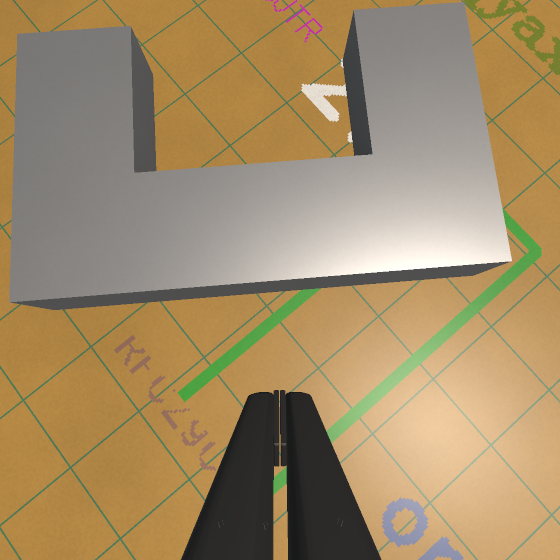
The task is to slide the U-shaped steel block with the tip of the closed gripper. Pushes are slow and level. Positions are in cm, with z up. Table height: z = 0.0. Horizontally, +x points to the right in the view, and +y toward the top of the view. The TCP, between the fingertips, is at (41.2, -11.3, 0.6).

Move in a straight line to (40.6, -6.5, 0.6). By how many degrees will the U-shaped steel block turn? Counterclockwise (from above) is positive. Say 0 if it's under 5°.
0
